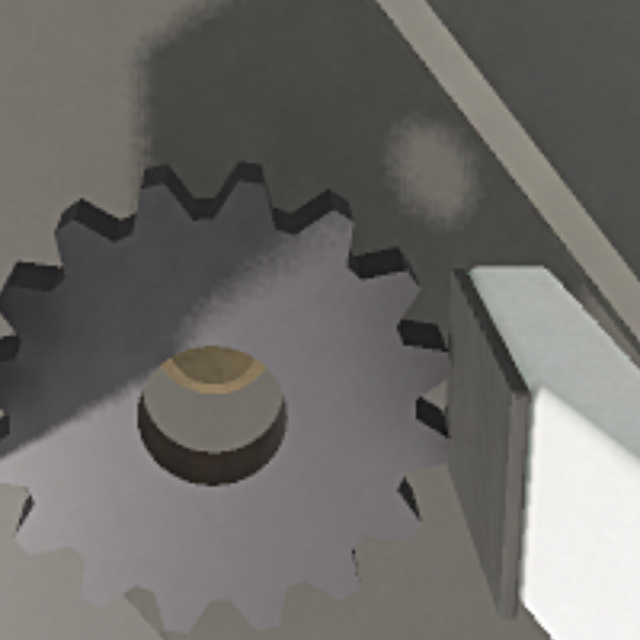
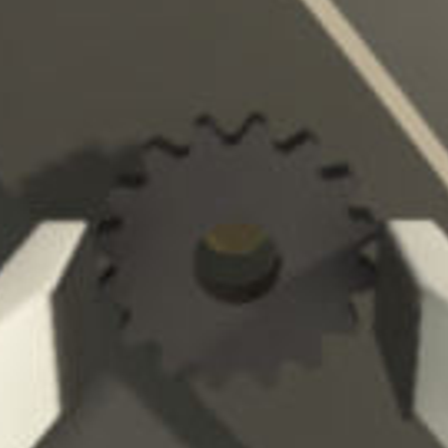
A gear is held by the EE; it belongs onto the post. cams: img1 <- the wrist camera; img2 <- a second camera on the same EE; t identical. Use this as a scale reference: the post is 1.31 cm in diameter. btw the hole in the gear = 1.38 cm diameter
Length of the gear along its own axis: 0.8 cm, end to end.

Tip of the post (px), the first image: [213, 341]
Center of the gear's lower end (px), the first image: [213, 386]
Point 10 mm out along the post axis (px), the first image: [213, 375]
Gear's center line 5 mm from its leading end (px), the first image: [212, 405]
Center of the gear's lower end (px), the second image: [236, 246]
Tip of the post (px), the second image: [235, 222]
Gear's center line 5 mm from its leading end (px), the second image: [236, 256]
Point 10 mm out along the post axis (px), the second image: [235, 241]
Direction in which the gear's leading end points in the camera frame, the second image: [-0.02, -0.32, 0.95]
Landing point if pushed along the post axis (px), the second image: [235, 222]
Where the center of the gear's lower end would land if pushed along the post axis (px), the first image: [213, 342]

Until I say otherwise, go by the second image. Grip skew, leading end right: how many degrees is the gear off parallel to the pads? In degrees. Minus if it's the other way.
-1

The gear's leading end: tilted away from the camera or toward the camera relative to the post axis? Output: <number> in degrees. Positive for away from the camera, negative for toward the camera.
0
